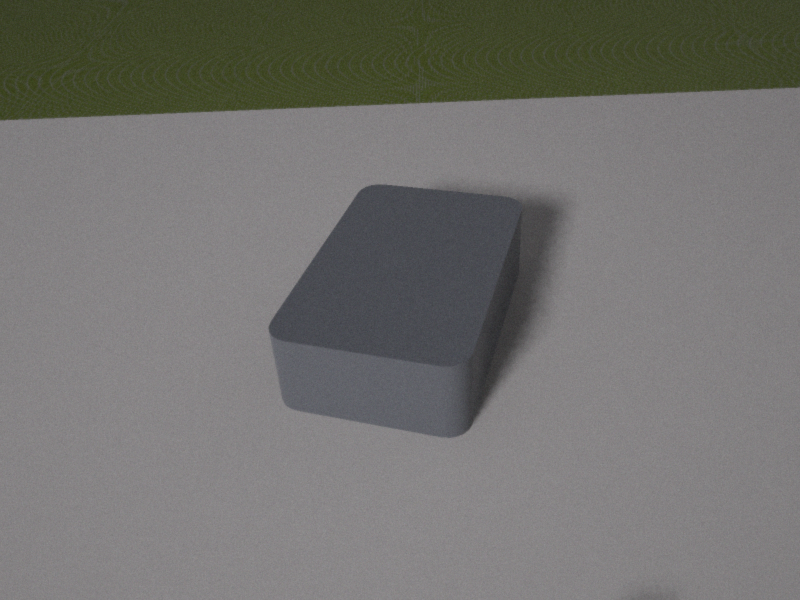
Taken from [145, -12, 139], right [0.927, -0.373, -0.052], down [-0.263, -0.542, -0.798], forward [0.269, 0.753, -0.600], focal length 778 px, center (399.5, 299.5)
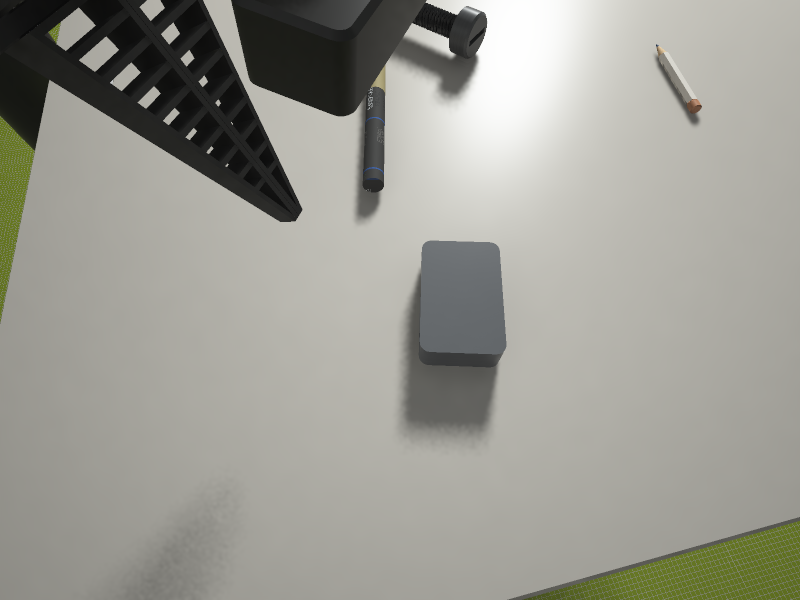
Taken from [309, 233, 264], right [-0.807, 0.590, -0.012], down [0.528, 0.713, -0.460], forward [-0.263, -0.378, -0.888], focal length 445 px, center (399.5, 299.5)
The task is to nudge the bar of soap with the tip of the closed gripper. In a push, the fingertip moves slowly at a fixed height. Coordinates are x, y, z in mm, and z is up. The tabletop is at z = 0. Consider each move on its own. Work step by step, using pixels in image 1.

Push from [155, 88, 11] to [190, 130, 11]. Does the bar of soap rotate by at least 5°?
Center of mass: [409, 294]
Path: [292, 526] to [382, 352]
Looking along the push, its line passes 1 mm right of the center of mass.
That leaves almost no lever to turn it.
Answer: No.

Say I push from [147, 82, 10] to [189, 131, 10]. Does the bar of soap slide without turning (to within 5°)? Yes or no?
Center of mass: [409, 294]
Path: [260, 568] to [376, 355]
Looking along the push, its line passes 1 mm left of the center of mass.
That leaves almost no lever to turn it.
Answer: Yes

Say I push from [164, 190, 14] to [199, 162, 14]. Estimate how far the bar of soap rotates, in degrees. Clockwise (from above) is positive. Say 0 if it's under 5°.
Center of mass: [409, 294]
Path: [230, 250] to [372, 269]
Looking along the push, its line passes 7 mm left of the center of mass.
Pushing on the left turns it clockwise.
Answer: 20
